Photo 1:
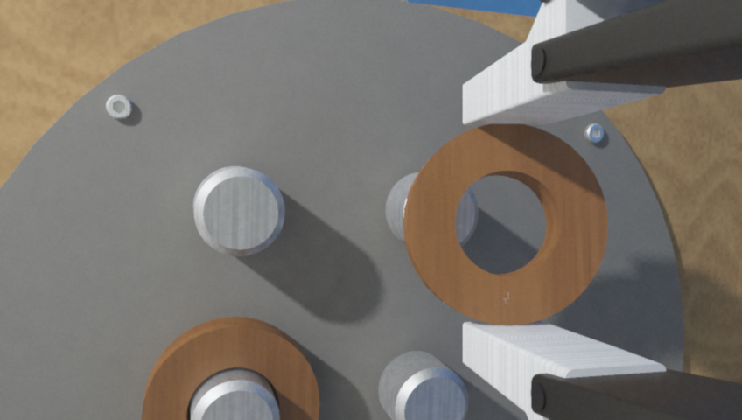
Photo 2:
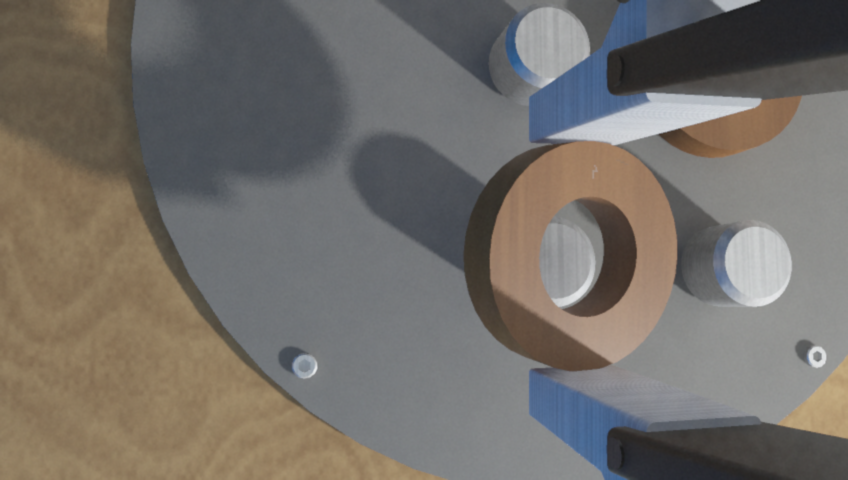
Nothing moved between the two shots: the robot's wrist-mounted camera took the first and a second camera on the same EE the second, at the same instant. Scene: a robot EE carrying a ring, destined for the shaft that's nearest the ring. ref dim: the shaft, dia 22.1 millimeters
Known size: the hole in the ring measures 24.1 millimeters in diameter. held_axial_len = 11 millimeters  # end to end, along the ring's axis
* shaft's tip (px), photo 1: (444, 215)
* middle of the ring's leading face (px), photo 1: (497, 224)
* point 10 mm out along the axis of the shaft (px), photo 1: (459, 219)
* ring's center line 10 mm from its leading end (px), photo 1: (507, 223)
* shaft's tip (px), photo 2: (555, 260)
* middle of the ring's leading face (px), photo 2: (558, 253)
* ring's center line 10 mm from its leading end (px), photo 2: (587, 256)
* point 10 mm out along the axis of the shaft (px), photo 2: (571, 258)
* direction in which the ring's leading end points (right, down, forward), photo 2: [-0.43, -0.05, 0.90]
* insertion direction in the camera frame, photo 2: [-0.18, 0.09, 0.98]
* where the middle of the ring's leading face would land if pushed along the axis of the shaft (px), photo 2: (530, 258)
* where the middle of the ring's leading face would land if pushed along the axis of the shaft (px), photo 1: (465, 217)
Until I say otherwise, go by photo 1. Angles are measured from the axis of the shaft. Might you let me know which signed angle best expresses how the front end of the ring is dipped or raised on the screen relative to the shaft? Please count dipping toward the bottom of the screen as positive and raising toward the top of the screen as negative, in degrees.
+5°
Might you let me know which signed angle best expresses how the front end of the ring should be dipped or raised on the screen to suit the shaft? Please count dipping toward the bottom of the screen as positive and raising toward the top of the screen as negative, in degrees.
-5°
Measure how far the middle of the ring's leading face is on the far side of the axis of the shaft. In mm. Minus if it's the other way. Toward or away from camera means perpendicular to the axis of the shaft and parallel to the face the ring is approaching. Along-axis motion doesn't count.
6.1
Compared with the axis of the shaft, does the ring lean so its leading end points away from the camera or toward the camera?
away
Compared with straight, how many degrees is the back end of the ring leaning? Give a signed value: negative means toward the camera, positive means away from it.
-16°
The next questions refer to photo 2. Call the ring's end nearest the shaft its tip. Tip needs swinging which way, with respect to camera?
Away from the camera.
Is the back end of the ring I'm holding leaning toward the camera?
No.
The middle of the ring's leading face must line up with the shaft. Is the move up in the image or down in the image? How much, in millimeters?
down, 1.6 mm
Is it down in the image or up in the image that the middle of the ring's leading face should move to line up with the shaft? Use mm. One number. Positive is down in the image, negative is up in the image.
1.6
